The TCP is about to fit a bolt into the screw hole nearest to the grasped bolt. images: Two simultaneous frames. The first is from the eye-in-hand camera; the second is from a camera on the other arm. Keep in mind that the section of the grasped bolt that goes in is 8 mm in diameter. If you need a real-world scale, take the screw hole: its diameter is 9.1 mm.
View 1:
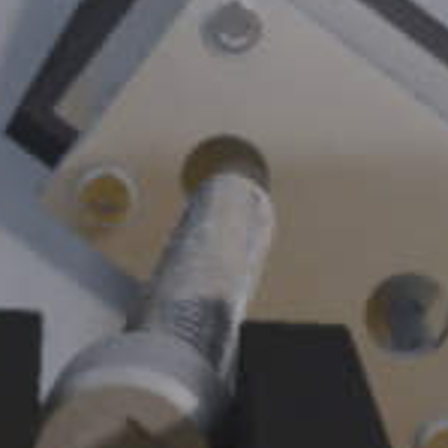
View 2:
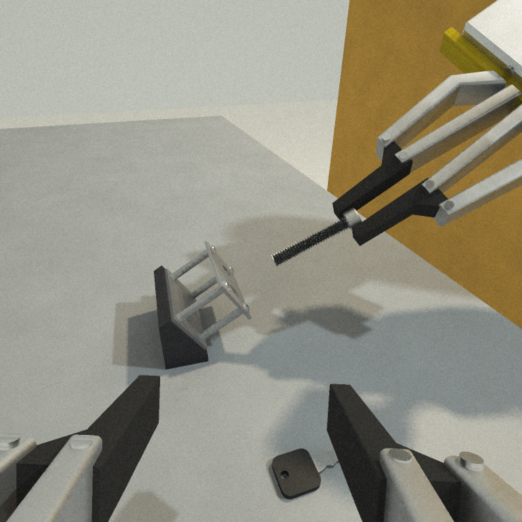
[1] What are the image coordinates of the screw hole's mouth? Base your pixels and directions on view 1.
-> (225, 178)

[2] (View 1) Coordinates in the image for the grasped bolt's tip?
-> (230, 218)

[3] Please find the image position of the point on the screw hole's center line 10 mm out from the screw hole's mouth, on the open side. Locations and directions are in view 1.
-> (227, 211)

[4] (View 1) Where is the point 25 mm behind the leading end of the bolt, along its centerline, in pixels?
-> (192, 311)

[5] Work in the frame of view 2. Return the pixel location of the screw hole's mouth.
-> (234, 291)

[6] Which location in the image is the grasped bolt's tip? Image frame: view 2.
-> (273, 260)

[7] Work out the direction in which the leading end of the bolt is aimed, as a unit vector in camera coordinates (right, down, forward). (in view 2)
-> [-0.87, 0.46, 0.19]

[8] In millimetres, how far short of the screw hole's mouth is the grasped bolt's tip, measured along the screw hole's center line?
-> 31.3 mm

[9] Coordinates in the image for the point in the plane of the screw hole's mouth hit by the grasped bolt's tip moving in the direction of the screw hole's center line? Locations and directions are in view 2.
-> (231, 290)

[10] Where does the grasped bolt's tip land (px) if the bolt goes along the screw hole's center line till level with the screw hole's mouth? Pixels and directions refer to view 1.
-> (222, 116)

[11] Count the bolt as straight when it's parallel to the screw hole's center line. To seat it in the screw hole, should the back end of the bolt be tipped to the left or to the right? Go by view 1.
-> right

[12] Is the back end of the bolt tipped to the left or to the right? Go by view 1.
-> left

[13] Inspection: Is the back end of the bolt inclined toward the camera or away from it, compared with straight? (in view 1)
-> The back end is inclined 4° toward the camera.

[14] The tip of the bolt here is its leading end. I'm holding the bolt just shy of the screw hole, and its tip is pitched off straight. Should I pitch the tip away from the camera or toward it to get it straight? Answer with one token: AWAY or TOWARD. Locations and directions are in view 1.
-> TOWARD

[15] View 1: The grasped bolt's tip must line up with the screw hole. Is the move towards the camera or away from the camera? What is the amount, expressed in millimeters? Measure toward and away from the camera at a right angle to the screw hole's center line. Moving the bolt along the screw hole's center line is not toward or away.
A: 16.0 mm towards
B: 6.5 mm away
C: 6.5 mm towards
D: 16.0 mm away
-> B

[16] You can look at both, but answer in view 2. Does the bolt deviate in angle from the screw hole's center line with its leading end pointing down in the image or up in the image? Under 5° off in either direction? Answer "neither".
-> Up
